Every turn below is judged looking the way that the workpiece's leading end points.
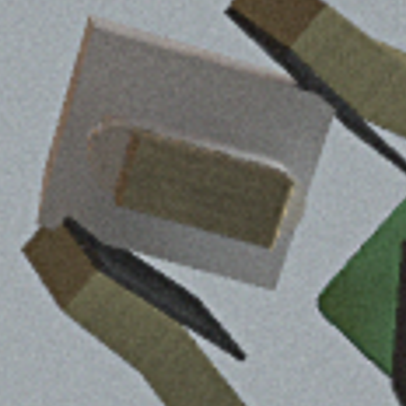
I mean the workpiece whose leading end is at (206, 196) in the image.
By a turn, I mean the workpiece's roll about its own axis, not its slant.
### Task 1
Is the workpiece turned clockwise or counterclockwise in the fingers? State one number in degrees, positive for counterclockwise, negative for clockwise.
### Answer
-24
